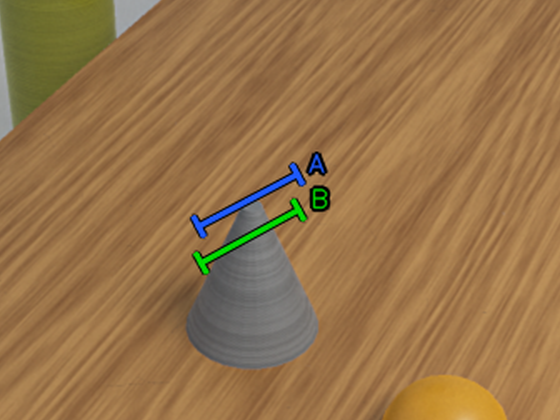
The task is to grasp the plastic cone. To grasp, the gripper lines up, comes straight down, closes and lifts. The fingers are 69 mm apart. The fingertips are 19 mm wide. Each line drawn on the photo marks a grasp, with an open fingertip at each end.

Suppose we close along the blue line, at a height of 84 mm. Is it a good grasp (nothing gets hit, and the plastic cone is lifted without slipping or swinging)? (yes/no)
no
